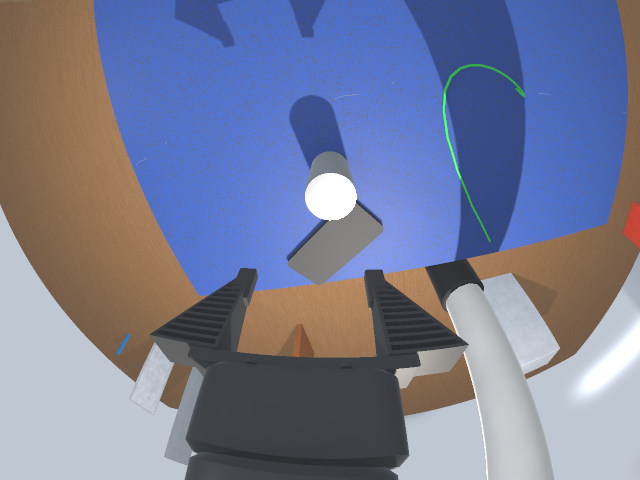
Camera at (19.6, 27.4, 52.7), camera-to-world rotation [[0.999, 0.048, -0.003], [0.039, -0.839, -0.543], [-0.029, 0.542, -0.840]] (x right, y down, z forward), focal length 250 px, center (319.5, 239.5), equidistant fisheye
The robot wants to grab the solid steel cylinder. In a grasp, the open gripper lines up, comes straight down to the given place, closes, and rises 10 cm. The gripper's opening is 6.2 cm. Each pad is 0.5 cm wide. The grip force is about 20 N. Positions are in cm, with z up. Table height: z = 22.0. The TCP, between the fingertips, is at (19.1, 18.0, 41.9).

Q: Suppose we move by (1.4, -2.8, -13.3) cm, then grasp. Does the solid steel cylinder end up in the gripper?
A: No
